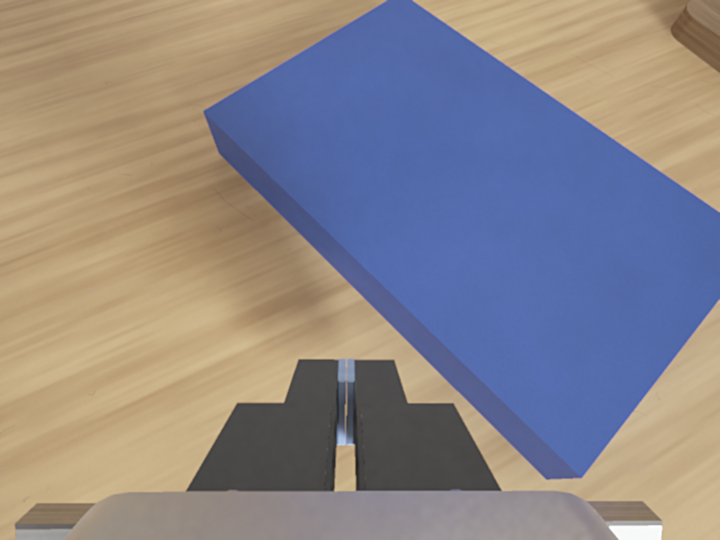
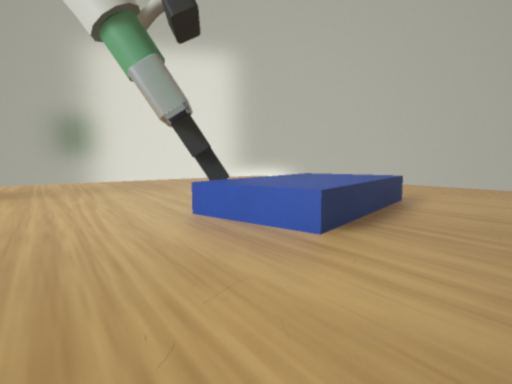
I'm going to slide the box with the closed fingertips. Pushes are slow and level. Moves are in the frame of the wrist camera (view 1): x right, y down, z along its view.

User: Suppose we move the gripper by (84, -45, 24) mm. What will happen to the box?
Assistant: It slides, and turns counterclockwise by about 35° (seen from above).

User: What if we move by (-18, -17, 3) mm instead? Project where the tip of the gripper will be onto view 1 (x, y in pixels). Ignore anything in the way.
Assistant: (293, 332)
